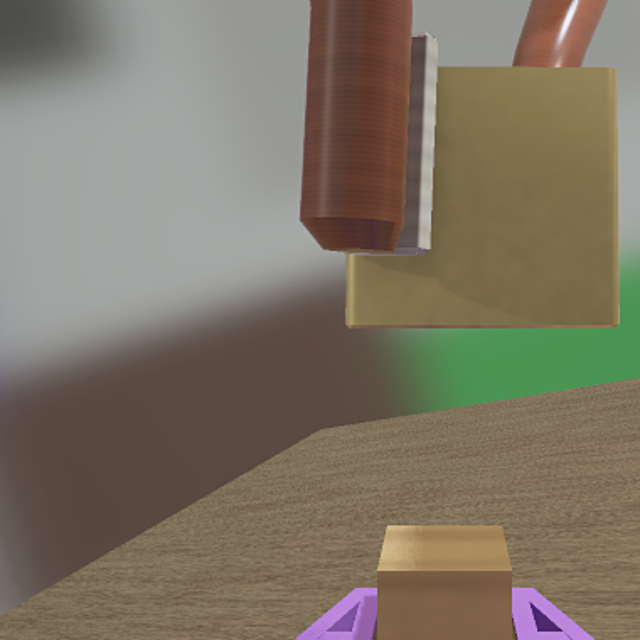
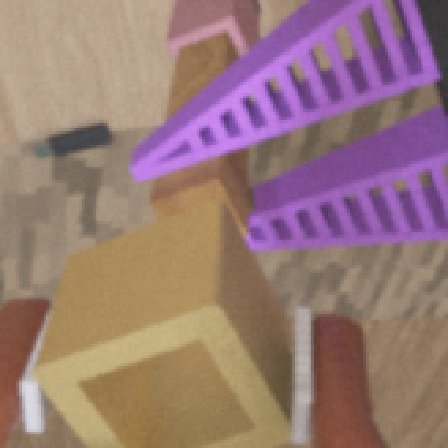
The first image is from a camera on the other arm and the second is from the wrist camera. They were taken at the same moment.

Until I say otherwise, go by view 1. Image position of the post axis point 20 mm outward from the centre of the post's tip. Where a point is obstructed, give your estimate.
(444, 337)

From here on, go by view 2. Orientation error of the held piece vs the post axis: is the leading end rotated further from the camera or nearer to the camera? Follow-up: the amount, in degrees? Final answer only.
0 degrees

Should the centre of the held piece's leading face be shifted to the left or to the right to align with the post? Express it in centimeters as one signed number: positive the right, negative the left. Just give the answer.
0.16

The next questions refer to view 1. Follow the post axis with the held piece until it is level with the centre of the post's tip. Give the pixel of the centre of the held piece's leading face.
(476, 546)

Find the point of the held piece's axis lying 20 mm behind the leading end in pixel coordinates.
(475, 115)

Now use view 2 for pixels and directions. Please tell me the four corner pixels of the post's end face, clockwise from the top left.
(149, 203), (218, 178), (248, 236), (181, 259)

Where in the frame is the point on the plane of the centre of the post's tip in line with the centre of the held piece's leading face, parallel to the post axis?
(190, 205)

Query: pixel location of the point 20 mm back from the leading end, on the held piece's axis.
(170, 395)

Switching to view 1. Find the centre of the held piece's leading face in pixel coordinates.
(476, 319)

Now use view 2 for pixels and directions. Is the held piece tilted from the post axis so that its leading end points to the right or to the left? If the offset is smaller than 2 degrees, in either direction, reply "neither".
neither

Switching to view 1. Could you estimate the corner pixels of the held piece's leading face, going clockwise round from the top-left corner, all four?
(343, 328), (368, 312), (573, 312), (622, 328)

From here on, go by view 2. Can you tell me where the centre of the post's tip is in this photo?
(199, 220)

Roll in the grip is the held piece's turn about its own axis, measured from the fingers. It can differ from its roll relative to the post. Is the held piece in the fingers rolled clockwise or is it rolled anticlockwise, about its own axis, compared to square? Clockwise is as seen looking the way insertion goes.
anticlockwise

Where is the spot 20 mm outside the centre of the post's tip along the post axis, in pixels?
(192, 298)

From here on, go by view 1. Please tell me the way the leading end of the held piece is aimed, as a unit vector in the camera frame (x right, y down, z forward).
[0.00, 1.00, -0.04]

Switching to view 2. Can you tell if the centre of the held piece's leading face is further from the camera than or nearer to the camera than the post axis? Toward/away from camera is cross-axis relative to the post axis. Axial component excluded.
nearer

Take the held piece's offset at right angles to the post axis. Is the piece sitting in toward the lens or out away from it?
in

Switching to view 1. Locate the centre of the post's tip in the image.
(444, 546)

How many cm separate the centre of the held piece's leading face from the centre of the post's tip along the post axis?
2.17 cm

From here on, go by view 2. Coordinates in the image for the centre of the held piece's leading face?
(181, 289)

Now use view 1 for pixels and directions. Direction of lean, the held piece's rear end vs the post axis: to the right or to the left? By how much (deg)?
0 degrees
